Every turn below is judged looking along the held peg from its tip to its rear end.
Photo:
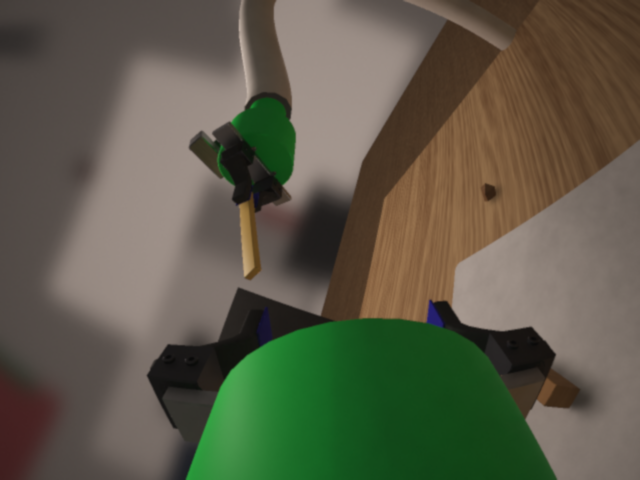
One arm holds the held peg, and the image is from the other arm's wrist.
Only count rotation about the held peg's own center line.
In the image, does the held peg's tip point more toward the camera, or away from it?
toward
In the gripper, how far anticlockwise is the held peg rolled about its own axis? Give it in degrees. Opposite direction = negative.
17.8
